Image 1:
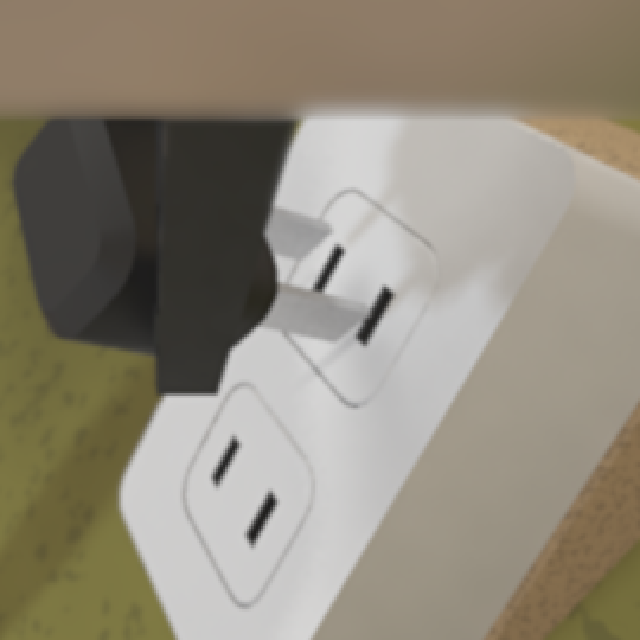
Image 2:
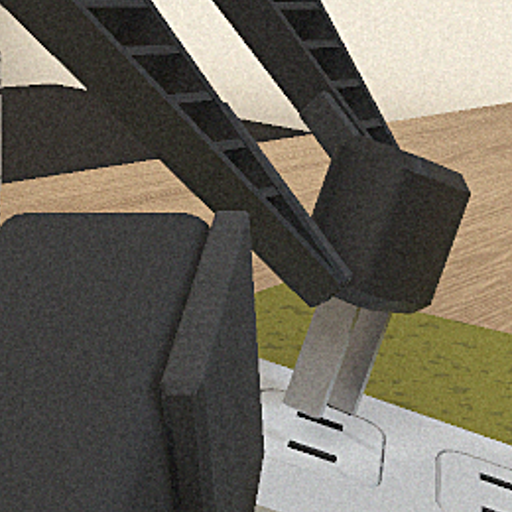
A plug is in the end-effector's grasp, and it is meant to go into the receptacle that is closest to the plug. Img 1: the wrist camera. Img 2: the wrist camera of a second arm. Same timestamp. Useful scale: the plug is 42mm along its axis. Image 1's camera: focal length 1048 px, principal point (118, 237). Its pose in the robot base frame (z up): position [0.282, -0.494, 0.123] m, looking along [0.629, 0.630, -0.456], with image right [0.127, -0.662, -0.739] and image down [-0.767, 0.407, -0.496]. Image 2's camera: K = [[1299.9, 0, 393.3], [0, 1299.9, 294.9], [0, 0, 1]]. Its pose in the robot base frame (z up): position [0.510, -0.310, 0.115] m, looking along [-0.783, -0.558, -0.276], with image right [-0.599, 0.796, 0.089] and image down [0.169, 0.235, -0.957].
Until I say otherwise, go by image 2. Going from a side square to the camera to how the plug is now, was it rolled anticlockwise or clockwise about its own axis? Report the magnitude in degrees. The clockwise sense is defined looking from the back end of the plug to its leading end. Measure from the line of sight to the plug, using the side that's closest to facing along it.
clockwise, 22.7°

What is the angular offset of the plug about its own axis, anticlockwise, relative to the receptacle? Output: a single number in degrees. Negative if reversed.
-24.8

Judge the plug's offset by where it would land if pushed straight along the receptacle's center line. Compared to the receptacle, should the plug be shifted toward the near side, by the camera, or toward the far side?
Toward the near side, 1 mm.

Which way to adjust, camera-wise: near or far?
Near.

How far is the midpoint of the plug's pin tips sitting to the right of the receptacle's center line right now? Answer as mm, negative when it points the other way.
-1

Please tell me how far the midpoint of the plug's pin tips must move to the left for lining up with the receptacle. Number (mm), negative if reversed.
-1

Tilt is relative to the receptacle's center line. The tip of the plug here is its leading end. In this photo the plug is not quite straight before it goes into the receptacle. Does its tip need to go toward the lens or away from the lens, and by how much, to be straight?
Away from the lens, 10.8°
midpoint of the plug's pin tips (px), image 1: (334, 282)
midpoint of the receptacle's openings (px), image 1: (350, 292)
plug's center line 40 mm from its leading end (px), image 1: (66, 211)
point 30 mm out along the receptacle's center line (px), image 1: (147, 223)
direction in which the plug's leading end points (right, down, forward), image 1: [0.80, 0.21, 0.56]
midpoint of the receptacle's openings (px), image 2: (316, 435)
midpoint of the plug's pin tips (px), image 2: (319, 410)
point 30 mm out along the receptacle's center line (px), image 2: (381, 258)
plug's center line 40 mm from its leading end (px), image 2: (407, 165)
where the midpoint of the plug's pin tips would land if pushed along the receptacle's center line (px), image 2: (311, 431)
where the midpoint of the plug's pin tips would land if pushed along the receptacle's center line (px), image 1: (357, 290)

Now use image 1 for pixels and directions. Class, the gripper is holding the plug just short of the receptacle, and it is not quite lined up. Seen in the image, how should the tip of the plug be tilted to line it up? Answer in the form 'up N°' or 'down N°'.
down 3.0°

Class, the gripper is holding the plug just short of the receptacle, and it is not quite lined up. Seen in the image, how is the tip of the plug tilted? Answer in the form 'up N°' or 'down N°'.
up 3.0°
